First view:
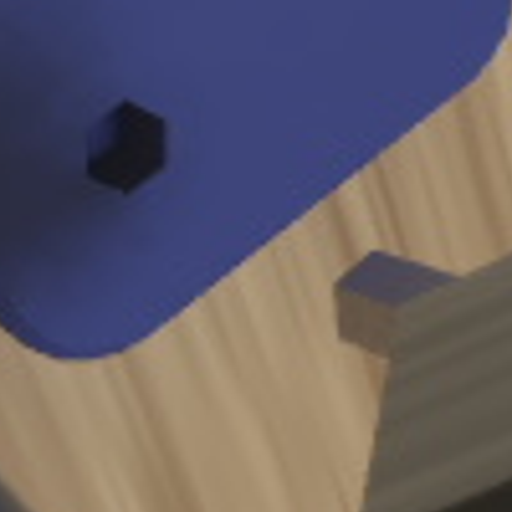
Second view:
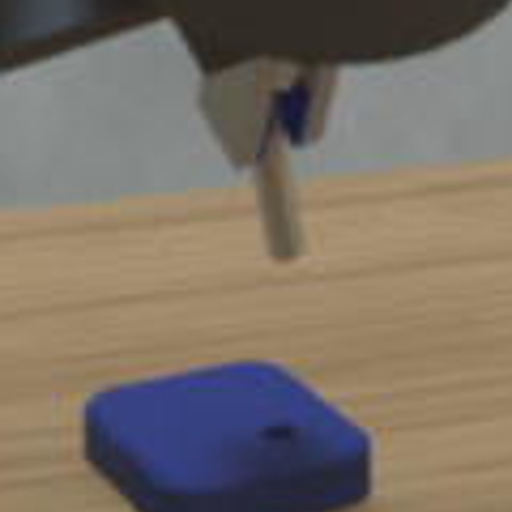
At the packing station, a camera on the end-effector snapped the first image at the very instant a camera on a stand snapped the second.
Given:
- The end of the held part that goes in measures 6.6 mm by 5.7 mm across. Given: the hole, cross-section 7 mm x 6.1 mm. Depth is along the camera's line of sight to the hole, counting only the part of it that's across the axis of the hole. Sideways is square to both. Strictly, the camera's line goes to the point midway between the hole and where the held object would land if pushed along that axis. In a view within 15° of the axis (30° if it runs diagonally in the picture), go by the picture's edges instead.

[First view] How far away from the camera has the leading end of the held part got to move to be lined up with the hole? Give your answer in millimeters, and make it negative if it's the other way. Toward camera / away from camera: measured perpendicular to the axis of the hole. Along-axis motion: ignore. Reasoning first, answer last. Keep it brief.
The first view: tip at (375, 301), hole at (126, 147)
The second view: tip at (287, 256), hole at (278, 432)
Let g be the gap along the axis, d the offset away from the first view's camera, and s the offset downward in the first view
s ≈ 0.9 mm
In the first view it looks 17.0 mm out along the axis: 0.49 g + 0.87 d - 0.01 s = 17.0
In the second view it looks 29.3 mm out along the axis: 0.92 g + 0.29 d - 0.25 s = 29.3
Solving: g = 31.5 mm, d = 1.8 mm
Answer: -1.8
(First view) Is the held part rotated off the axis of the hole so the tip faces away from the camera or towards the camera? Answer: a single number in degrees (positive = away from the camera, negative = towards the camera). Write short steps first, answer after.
Tip at (375, 301)
10 mm back along its center line: (456, 331)
If it were straight, that would be at (471, 355)
The difference has a component of 23.0 px towards the camera
At about 13.58 px/mm, that's 23.0 / 13.58 = 1.7 mm
Its tail end leans asin(1.7 / 10) = 10° that way, so its tip points away from the camera
Answer: 10
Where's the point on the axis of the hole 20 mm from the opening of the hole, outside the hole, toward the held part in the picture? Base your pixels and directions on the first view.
(264, 223)
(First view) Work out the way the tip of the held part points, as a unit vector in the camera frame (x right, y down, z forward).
[-0.55, -0.14, 0.82]
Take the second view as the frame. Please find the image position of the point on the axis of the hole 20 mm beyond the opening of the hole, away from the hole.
(276, 321)
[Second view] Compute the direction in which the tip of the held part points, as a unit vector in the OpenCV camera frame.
[0.15, 0.96, 0.23]
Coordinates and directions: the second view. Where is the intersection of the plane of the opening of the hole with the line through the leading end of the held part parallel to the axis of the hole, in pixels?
(289, 429)
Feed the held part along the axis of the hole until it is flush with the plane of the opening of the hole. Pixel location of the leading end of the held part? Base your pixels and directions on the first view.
(142, 170)
